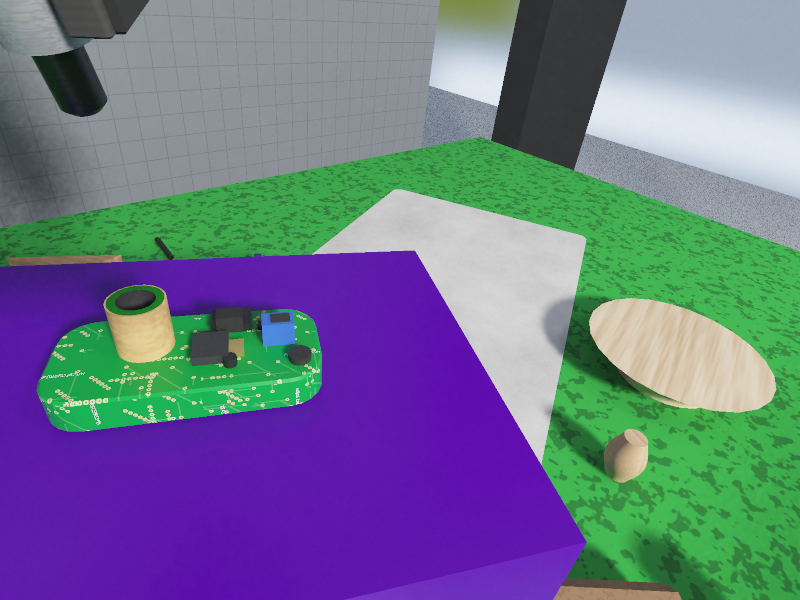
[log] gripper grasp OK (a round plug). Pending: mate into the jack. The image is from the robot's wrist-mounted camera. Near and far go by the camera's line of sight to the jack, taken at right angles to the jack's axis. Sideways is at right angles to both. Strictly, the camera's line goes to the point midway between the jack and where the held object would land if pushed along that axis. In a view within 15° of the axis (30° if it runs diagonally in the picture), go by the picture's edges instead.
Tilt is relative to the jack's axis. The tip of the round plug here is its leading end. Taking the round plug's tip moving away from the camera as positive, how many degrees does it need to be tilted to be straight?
-14.2°

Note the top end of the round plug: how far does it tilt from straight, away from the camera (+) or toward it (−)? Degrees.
-14.2°

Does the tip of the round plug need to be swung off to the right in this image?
No.
